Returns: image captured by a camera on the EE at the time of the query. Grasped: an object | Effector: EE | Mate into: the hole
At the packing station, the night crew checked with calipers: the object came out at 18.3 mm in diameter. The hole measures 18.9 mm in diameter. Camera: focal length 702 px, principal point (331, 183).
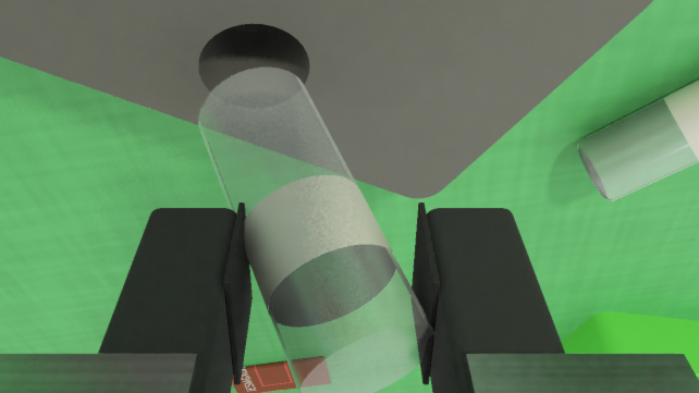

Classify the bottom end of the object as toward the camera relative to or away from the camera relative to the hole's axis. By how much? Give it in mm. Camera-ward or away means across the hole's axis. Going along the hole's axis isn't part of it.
Away, 0.5 mm
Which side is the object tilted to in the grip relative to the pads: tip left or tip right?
Left
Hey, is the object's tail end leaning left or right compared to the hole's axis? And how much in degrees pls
Right, 16.7 degrees
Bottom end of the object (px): (252, 107)
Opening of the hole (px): (254, 68)
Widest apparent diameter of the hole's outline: 111 px
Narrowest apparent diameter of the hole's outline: 84 px
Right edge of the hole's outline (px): (309, 68)
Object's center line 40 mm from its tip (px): (345, 313)
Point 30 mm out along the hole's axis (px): (257, 208)
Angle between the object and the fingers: 28.5 degrees
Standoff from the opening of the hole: 8.9 mm
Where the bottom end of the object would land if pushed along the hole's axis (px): (251, 70)
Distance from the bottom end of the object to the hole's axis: 0.7 mm
